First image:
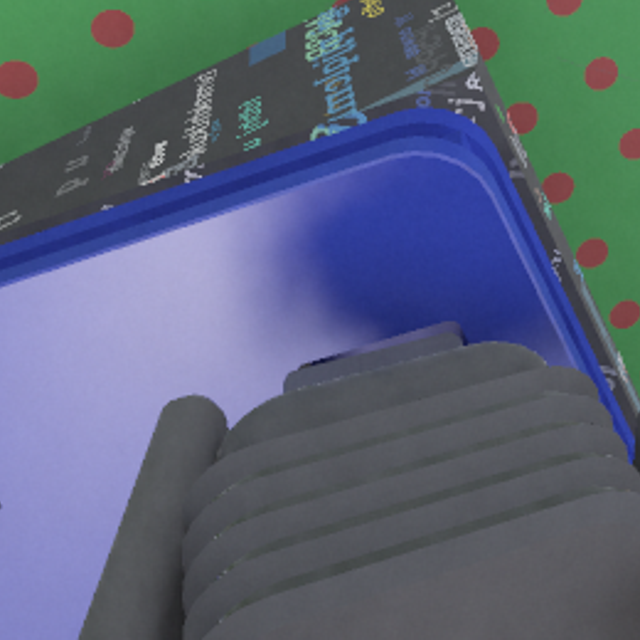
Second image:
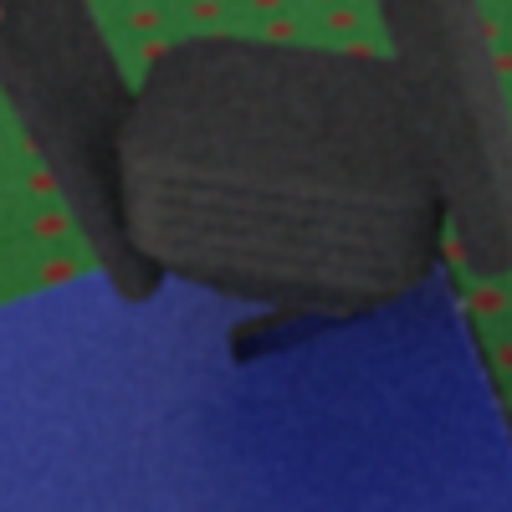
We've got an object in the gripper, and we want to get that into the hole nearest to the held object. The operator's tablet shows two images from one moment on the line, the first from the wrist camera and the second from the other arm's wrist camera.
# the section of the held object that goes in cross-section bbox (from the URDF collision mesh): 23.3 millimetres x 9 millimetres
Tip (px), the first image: (373, 376)
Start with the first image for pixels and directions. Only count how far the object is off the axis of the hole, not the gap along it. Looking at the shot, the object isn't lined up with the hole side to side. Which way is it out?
Left
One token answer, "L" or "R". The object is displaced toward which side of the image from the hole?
L
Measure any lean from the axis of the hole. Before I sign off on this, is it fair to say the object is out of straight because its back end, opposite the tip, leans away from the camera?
No
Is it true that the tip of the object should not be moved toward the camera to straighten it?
No
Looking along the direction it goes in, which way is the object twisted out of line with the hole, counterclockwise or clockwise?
It's twisted 22° clockwise out of line.
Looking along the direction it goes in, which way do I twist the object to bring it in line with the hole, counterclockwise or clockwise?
Twist it 22° counterclockwise.
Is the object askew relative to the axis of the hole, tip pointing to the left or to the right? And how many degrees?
19 degrees left
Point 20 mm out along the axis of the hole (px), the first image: (366, 507)
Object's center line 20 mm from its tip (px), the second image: (290, 197)
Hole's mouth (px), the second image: (300, 321)
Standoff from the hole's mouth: 4.3 mm
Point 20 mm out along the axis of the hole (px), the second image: (259, 231)
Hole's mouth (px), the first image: (388, 368)
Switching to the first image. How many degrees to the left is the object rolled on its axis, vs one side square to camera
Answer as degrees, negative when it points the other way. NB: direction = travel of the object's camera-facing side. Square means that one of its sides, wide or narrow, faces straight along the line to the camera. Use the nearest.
-7
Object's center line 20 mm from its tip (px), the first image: (407, 513)
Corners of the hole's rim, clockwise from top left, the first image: (294, 366), (456, 318), (483, 370), (325, 416)
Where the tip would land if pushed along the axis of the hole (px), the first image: (378, 349)
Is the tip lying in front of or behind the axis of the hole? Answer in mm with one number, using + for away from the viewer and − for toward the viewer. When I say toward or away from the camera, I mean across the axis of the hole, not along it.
-3.1
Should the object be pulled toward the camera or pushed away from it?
pushed
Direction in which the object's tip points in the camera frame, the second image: [0.01, 0.75, 0.66]
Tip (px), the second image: (288, 288)
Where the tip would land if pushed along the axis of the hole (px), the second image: (296, 307)
